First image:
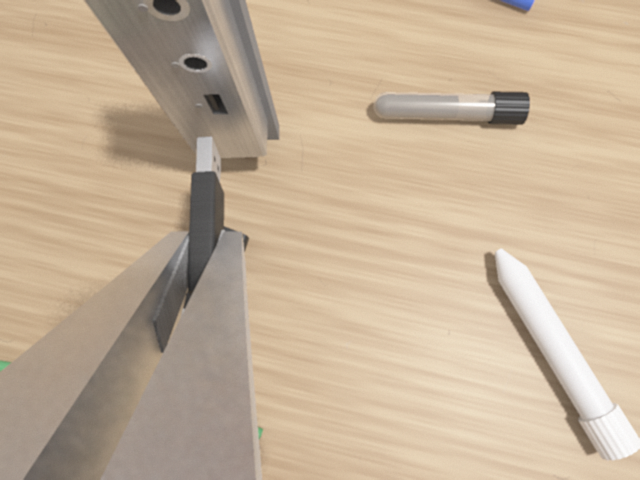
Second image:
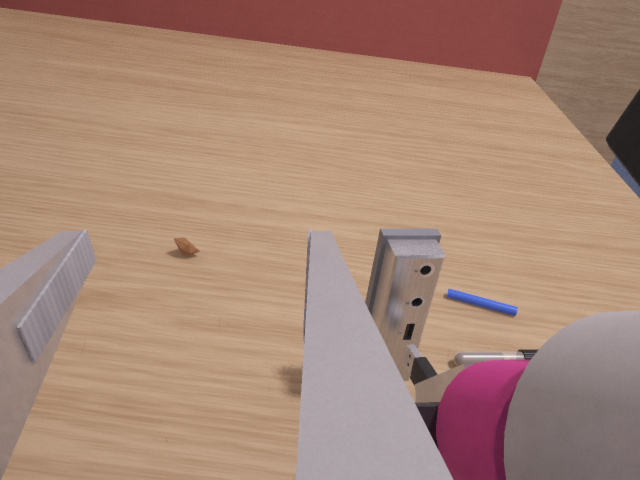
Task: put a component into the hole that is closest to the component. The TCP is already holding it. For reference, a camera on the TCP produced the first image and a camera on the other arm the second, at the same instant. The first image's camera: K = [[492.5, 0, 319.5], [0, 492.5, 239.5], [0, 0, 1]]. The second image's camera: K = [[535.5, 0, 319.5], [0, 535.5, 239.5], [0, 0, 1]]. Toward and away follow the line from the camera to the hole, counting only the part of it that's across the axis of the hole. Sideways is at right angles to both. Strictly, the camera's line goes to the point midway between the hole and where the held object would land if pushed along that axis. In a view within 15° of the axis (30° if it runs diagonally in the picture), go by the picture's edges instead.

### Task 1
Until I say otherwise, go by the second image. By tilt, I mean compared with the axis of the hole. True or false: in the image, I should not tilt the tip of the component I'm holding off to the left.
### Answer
True
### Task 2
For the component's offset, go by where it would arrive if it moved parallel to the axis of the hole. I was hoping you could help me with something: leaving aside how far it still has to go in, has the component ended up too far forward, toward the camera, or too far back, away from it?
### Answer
back
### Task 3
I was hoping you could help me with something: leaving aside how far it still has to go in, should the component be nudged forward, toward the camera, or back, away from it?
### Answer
forward
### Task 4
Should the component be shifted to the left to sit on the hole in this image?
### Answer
No
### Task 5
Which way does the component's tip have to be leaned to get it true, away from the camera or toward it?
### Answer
Toward
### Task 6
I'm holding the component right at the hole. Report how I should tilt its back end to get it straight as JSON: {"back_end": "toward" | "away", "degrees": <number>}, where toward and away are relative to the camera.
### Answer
{"back_end": "away", "degrees": 7}
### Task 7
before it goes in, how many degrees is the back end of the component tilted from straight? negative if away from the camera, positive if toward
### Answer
+7°
